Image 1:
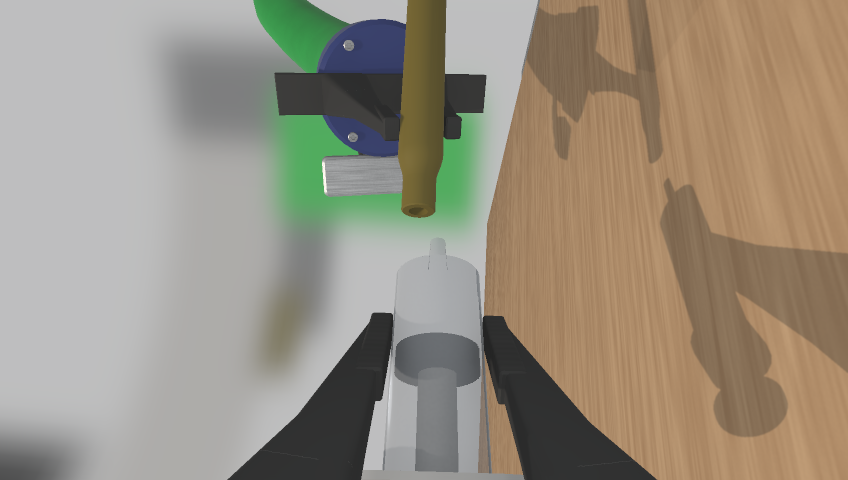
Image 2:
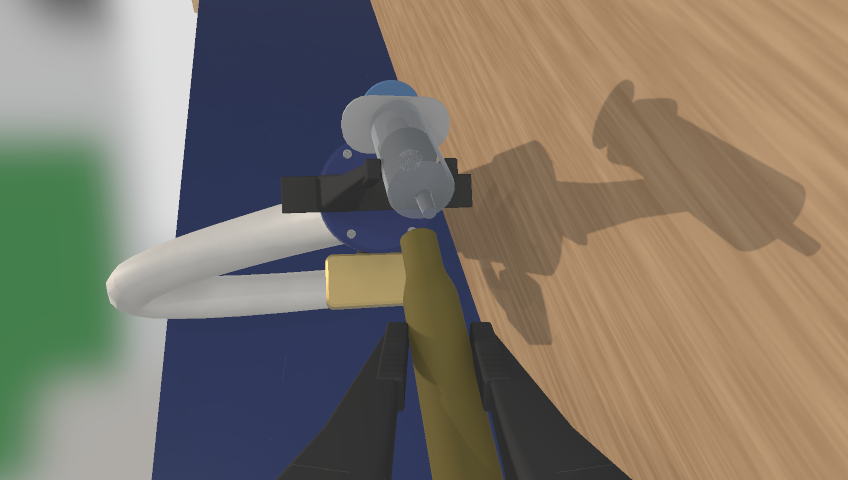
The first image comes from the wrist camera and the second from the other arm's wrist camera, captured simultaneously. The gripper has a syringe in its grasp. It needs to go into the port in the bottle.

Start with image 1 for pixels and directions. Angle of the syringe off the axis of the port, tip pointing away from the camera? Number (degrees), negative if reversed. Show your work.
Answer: If it were straight, the syringe would be seen about 70° from end-on
It's seen about 53° from end-on
Its rear end leans 70 - 53 = 17° nearer to the camera, so its tip points further from the camera
Answer: 17
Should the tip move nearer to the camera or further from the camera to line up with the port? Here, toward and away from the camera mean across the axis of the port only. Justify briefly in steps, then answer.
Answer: Tip at [437, 242], port at [418, 211]
Gap along the axis ≈ 11.0 mm
Pushed straight in, it lands at [438, 208]
Its miss has a component of 4.1 px nearer to the camera
Scale that way ≈ 1.35 px/mm
Offset = 4.1 / 1.35 = 3.0 mm
Answer: Further
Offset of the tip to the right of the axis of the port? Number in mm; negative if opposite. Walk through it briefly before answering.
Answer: Tip at [437, 242], port at [418, 211]
Gap along the axis ≈ 11.0 mm
Pushed straight in, it lands at [438, 208]
Its miss has a component of 20.3 px to the right
Scale that way ≈ 3.27 px/mm
Offset = 20.3 / 3.27 = 6.2 mm
Answer: 6.2
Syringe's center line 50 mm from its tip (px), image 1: [437, 421]
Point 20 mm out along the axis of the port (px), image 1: [415, 273]
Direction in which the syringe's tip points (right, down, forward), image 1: [0.02, -0.80, 0.60]
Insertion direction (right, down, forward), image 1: [0.03, -0.94, 0.35]
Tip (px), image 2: [429, 213]
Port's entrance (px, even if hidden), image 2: [418, 237]
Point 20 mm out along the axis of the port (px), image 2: [407, 185]
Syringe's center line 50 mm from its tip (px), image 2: [402, 139]
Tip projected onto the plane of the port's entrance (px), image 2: [436, 242]
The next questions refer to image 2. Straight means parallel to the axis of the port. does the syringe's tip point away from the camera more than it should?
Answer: no
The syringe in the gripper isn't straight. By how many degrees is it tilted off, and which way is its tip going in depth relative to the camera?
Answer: 16°, tip toward the camera
